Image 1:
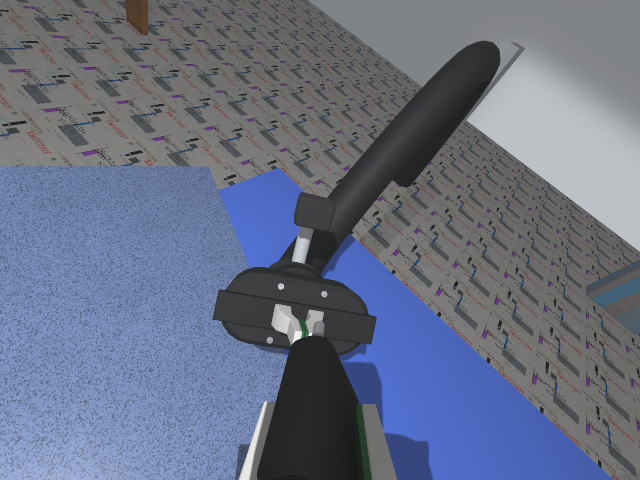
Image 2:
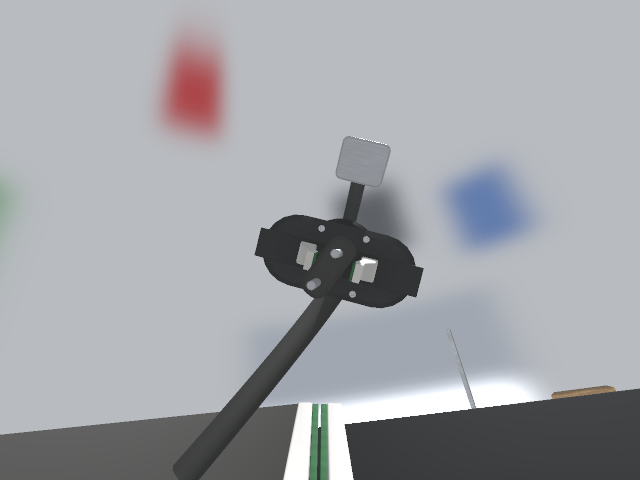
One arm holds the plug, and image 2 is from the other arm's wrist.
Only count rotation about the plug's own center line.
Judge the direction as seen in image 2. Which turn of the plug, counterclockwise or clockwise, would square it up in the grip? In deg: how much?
Counterclockwise, 23 degrees

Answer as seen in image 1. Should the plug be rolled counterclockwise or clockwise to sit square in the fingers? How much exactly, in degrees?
Clockwise, 23 degrees

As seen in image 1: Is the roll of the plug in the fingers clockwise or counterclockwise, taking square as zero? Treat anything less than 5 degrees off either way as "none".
Counterclockwise
